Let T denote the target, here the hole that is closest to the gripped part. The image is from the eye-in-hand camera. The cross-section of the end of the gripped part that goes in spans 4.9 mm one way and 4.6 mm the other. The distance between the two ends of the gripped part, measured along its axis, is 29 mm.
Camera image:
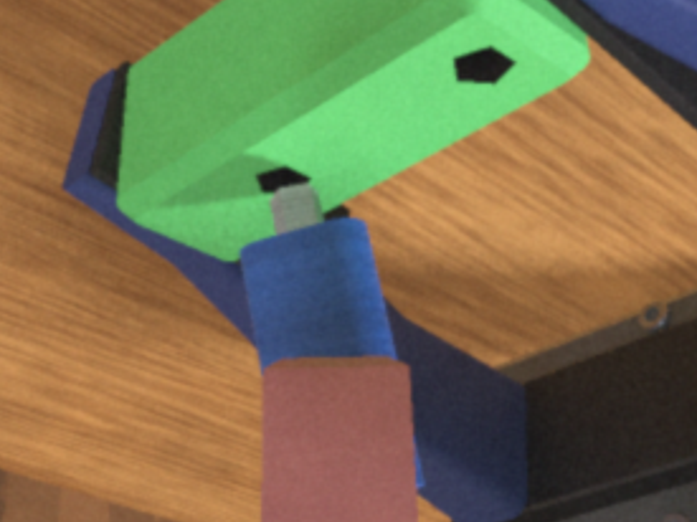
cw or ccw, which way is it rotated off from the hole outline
cw
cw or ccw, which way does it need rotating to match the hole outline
ccw
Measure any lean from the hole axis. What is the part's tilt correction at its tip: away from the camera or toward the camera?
The tip needs 13° away from the camera.
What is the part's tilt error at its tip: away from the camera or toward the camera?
The tip is off by 13° toward the camera.
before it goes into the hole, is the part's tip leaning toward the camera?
yes
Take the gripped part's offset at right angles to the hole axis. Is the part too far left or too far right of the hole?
right
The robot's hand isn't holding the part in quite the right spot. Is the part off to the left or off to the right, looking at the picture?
It's off to the right.
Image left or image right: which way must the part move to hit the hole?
Image left
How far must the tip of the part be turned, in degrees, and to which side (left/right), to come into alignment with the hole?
11 degrees, right
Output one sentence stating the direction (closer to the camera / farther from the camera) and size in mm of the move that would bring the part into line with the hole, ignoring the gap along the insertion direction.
Move it 1 mm farther from the camera.
